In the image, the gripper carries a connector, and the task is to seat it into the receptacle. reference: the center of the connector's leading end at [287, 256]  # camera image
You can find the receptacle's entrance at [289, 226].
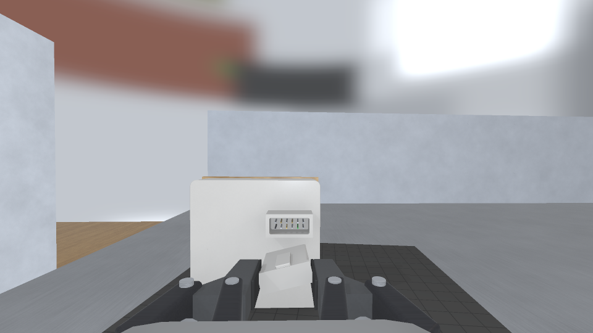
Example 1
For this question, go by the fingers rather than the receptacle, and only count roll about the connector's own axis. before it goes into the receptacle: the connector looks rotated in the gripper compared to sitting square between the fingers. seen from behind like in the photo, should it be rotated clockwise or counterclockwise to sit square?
clockwise
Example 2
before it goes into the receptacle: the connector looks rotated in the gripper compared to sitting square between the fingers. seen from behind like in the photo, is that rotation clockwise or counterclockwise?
counterclockwise
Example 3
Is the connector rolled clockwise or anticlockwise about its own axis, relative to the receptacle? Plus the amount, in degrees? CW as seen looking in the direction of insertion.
anticlockwise, 13.6°
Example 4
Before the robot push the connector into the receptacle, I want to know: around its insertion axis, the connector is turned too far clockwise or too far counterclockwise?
Too far counterclockwise
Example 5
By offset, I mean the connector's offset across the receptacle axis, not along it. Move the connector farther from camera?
No
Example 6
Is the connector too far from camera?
Yes
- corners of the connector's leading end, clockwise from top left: [265, 253], [305, 243], [309, 259], [269, 269]
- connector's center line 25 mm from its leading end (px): [285, 277]
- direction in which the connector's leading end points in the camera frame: [-0.03, -0.02, 1.00]
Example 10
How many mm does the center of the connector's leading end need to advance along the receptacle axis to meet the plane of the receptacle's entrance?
Can't tell exactly from nearly end-on: probably 0 to 8 mm. A side view would help.
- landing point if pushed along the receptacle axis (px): [287, 253]
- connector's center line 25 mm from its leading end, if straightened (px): [285, 277]
